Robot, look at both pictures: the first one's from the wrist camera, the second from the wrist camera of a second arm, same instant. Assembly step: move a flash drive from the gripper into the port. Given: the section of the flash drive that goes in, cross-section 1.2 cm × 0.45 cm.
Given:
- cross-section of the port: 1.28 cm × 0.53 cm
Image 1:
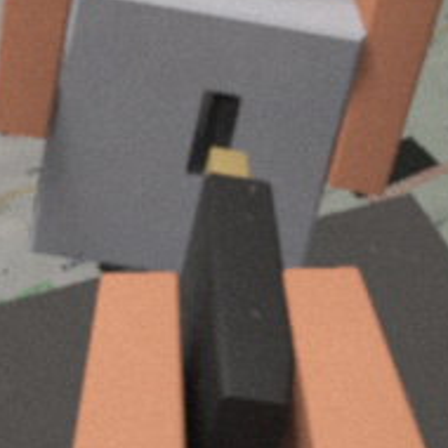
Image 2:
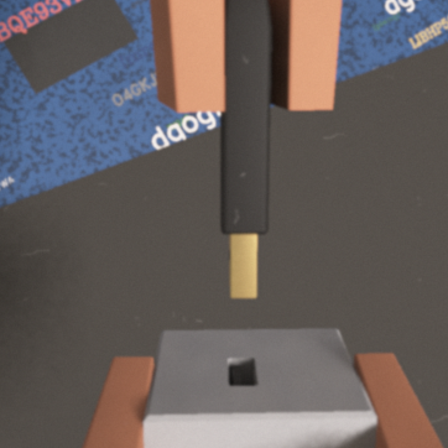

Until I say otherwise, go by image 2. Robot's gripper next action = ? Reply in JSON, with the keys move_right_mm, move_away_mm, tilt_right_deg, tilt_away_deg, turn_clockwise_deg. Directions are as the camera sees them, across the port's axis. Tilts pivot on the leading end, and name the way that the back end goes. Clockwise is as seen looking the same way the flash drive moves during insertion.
{"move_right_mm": 0.0, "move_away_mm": 0.3, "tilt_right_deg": 0, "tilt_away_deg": 0, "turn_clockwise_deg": 0}
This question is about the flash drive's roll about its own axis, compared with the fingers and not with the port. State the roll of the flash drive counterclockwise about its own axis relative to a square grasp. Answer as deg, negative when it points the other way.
-11.9
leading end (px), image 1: (219, 192)
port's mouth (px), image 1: (213, 135)
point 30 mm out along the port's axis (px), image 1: (223, 252)
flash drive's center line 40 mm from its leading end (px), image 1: (234, 388)
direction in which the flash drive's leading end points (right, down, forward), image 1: [-0.03, -0.38, 0.92]
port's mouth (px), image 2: (242, 371)
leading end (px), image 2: (242, 288)
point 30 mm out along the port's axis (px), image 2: (242, 213)
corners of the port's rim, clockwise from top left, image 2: (227, 358), (254, 357), (258, 385), (228, 386)
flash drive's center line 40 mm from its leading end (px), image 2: (244, 61)
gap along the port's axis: 16.2 mm
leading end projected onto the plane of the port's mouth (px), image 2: (242, 372)
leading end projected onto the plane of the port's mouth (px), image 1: (214, 133)
